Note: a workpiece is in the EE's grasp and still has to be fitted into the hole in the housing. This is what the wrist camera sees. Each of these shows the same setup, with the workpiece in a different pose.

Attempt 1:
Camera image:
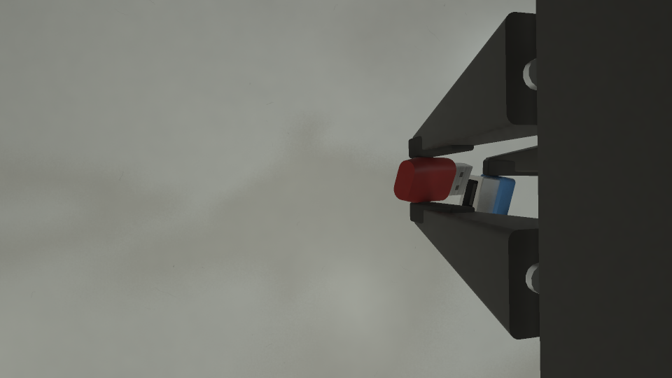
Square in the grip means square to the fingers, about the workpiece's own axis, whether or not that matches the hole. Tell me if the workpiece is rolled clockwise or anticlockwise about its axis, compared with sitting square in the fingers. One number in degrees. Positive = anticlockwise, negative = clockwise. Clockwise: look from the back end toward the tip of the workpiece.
-22
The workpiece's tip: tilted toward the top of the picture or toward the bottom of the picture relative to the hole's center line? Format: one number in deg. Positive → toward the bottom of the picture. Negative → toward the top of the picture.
-6
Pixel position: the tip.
(463, 178)
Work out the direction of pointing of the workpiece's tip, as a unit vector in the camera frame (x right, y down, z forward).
[0.84, -0.03, 0.54]
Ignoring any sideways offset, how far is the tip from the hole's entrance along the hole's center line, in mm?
15 mm

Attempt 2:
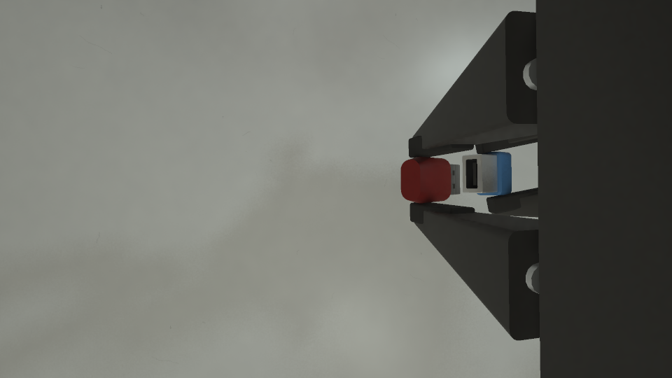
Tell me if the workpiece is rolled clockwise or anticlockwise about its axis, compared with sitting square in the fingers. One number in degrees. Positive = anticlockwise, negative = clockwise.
0
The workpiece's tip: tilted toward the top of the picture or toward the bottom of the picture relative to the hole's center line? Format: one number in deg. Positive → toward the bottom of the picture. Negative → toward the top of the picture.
1
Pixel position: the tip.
(454, 179)
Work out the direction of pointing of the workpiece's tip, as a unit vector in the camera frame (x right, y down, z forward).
[0.72, -0.03, 0.69]
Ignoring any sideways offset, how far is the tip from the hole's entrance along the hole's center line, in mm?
11 mm

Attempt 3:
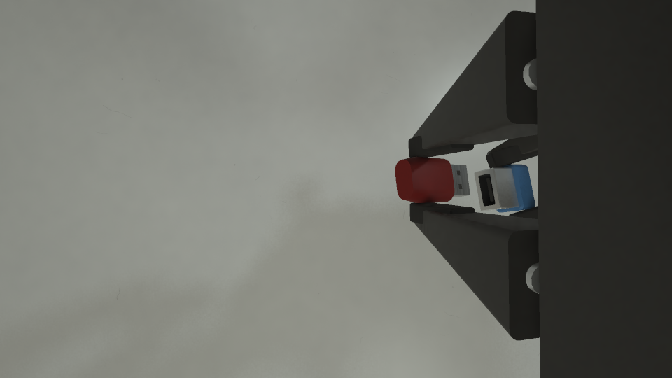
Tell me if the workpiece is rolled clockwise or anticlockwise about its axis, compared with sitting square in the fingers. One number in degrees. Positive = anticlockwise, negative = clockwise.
9
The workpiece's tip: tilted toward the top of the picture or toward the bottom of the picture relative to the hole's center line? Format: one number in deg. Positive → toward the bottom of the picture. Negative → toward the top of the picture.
2
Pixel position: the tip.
(463, 181)
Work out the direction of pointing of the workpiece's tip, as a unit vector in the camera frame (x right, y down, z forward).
[0.84, 0.00, 0.54]
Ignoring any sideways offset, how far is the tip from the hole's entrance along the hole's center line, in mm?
10 mm

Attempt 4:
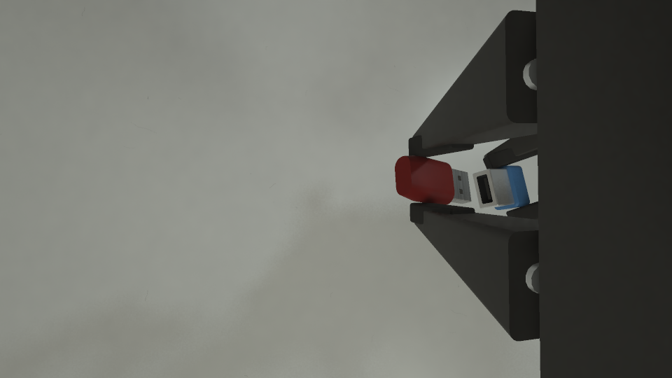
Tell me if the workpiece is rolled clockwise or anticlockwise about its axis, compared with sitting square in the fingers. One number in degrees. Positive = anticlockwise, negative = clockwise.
14
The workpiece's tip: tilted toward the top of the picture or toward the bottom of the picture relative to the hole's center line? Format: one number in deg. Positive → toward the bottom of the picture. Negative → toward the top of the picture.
10
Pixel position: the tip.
(465, 188)
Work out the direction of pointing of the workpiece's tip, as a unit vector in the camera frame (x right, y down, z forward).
[0.85, 0.13, 0.50]
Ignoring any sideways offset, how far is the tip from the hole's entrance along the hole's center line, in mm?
21 mm

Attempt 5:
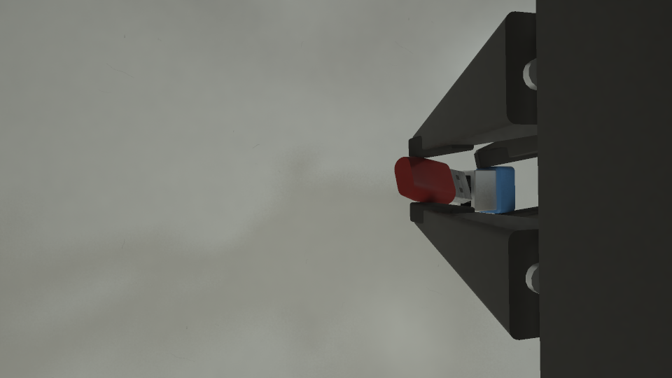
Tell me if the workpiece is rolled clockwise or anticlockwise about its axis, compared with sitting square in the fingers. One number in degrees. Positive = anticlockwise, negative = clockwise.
23
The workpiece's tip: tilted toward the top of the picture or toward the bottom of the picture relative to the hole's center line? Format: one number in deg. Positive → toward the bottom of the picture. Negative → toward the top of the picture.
9
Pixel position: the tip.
(463, 187)
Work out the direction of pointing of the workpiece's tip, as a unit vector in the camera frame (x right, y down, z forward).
[0.84, 0.12, 0.53]
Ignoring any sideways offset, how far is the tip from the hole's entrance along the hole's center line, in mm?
2 mm

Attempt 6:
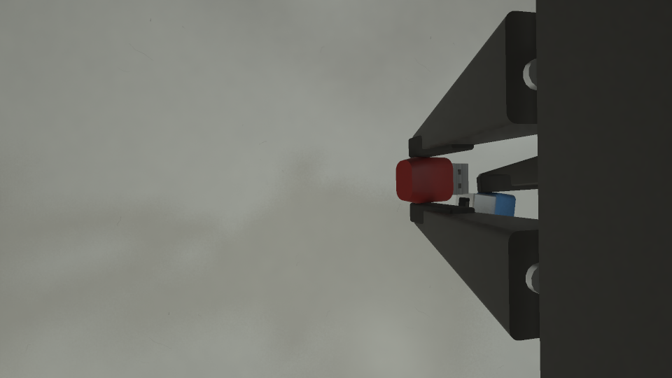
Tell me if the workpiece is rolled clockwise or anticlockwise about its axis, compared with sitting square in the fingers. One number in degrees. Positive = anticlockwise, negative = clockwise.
0
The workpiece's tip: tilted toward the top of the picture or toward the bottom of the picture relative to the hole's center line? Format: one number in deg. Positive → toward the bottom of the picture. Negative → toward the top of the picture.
-7
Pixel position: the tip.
(463, 178)
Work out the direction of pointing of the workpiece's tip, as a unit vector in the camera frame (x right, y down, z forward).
[0.84, -0.03, 0.54]
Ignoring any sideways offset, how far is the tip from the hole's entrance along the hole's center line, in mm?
1 mm

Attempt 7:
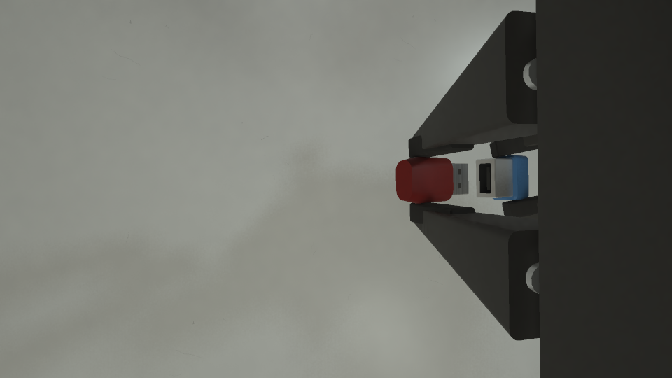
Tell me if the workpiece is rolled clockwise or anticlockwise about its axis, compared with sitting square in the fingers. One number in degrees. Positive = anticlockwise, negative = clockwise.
0
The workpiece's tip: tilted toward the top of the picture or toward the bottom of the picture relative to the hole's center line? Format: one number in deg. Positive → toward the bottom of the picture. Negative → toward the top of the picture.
0
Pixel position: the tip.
(463, 178)
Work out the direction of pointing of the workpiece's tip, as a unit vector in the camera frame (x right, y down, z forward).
[0.84, -0.03, 0.54]
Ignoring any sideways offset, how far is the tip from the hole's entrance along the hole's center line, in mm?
14 mm

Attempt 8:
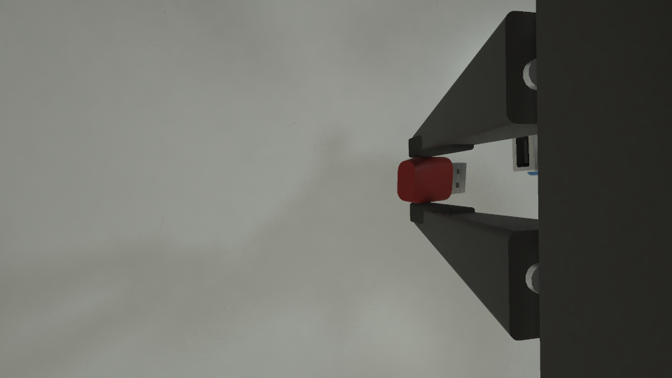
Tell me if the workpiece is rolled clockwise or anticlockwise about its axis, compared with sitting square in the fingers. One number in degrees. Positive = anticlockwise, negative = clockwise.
-6
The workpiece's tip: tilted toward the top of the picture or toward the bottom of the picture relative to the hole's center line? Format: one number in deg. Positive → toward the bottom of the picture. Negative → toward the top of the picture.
-1
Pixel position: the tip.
(460, 177)
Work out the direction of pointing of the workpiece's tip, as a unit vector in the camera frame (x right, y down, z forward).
[0.81, -0.06, 0.59]
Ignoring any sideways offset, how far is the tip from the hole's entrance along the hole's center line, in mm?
26 mm
